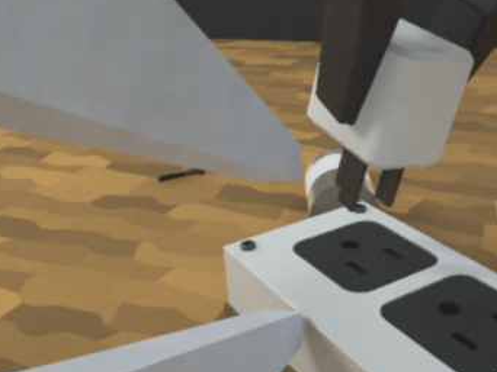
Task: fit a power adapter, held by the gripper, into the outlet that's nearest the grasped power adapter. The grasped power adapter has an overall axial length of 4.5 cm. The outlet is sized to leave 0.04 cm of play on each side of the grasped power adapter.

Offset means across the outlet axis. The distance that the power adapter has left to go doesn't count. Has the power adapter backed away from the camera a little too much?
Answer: Yes

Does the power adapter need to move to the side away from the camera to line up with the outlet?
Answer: No

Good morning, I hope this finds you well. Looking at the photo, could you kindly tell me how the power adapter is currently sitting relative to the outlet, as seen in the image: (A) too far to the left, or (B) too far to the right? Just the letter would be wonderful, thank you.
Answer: A

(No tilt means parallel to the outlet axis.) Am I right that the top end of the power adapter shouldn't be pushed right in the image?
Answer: Yes

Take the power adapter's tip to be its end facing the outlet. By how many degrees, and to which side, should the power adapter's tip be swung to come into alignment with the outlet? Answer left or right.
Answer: 14.2 degrees, right

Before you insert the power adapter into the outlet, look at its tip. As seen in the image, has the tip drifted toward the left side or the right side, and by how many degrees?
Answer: The left side, 14.2 degrees

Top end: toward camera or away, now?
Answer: toward

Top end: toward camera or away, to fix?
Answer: away
